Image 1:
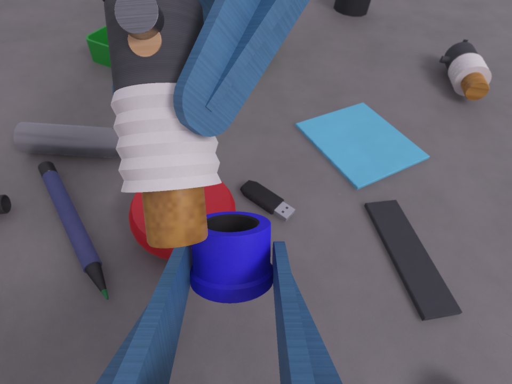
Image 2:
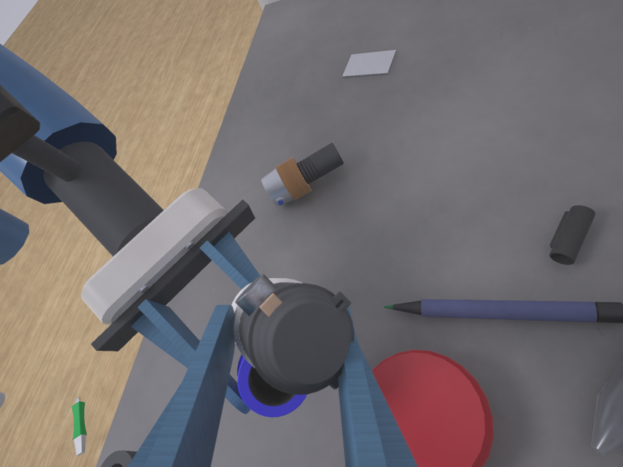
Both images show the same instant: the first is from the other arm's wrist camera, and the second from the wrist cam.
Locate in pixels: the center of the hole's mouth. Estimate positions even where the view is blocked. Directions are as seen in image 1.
[231, 222]
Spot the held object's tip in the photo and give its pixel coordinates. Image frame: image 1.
[178, 240]
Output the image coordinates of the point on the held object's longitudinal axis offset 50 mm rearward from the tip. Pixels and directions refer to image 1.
[165, 108]
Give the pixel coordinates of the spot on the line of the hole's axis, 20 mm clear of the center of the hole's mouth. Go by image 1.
[230, 180]
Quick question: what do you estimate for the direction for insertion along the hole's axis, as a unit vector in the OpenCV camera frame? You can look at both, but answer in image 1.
[0.00, 0.97, 0.24]
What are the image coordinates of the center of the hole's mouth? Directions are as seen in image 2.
[274, 378]
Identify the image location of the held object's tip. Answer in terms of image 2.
[262, 314]
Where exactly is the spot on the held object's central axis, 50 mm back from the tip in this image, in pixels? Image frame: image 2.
[281, 325]
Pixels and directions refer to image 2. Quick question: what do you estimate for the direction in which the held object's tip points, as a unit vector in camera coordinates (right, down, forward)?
[-0.26, 0.10, 0.96]
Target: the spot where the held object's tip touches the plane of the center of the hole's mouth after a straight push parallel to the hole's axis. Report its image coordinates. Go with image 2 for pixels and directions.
[262, 314]
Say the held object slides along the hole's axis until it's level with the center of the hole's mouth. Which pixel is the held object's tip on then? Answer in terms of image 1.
[178, 244]
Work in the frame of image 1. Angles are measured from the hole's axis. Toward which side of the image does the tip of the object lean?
Right
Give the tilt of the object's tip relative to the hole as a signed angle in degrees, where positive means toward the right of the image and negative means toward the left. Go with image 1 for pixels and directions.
+3.2°
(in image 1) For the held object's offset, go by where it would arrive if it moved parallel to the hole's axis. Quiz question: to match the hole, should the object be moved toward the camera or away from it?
Away from it
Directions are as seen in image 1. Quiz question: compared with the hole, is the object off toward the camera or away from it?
Toward it
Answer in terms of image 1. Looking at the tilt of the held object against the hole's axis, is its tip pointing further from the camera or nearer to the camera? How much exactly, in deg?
nearer, 8.0°
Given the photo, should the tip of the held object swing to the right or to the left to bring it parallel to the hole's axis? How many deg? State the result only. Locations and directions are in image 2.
right, 8.3°
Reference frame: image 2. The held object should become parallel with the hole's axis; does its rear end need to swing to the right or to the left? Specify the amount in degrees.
left, 8.3°
